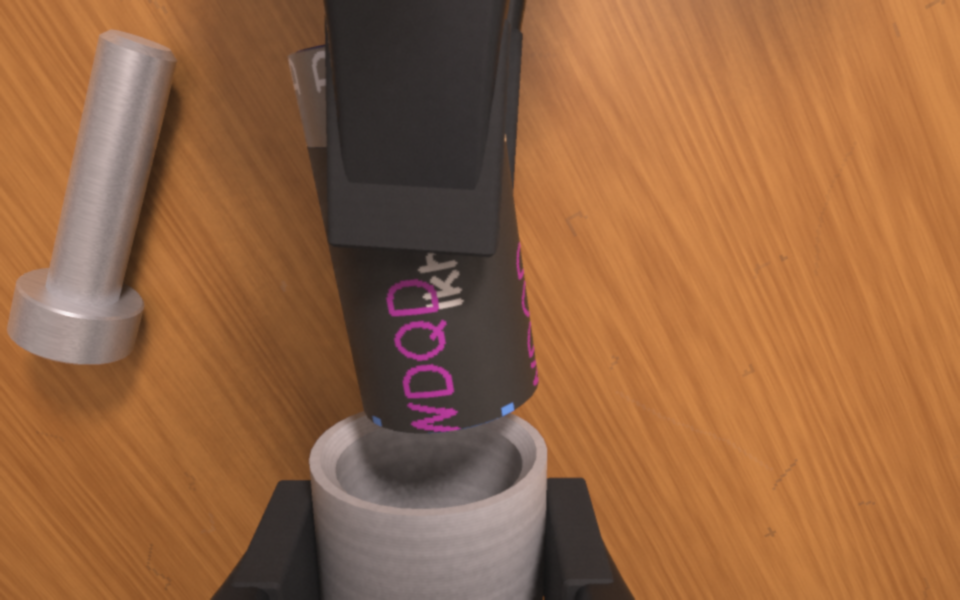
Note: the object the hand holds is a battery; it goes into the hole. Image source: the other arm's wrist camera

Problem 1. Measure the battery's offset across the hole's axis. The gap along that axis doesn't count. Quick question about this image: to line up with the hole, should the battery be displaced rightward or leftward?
It should be displaced leftward.
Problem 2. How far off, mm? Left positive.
-3.4 mm
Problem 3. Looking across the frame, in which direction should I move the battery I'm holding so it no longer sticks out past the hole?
To the left.
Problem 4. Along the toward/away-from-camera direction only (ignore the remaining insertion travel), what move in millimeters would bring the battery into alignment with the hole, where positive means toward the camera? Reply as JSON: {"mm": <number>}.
{"mm": 4.1}
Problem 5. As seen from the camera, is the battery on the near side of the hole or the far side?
far
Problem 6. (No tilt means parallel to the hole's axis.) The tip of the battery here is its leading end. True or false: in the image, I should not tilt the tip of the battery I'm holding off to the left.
False
